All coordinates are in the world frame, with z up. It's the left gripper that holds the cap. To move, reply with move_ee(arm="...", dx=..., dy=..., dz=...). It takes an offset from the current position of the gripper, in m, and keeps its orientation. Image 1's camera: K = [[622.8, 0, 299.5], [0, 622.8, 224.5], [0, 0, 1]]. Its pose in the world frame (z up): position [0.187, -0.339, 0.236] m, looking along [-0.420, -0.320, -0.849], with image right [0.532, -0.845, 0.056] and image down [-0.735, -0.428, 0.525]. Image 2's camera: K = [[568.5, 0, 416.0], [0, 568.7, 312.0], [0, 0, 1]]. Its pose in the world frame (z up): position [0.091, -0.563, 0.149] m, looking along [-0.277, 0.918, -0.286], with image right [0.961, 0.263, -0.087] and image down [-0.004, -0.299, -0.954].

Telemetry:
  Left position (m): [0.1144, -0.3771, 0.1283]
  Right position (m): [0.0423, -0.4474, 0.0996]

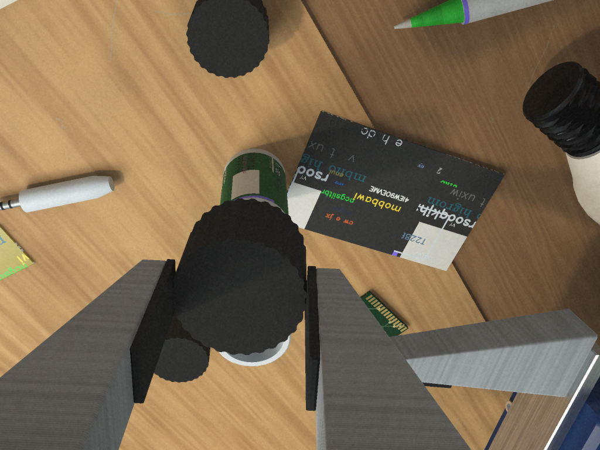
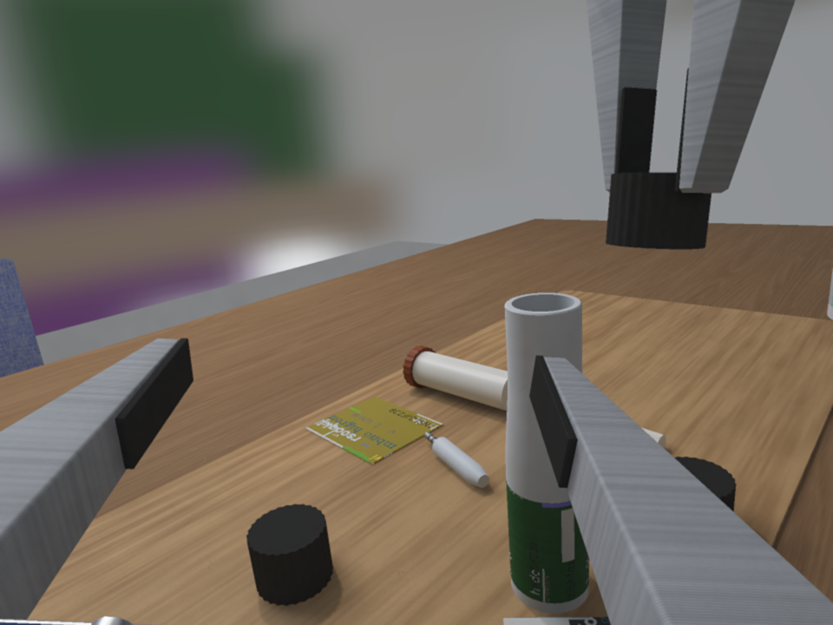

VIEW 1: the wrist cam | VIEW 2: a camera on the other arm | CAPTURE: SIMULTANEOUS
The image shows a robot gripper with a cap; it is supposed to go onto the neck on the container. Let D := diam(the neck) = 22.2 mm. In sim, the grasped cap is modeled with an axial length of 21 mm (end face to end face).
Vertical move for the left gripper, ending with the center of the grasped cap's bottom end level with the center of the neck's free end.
move_ee(arm="left", dx=0.0000, dy=0.0000, dz=-0.0120)
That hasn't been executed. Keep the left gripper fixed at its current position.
move_ee(arm="left", dx=0.0000, dy=0.0000, dz=0.0000)
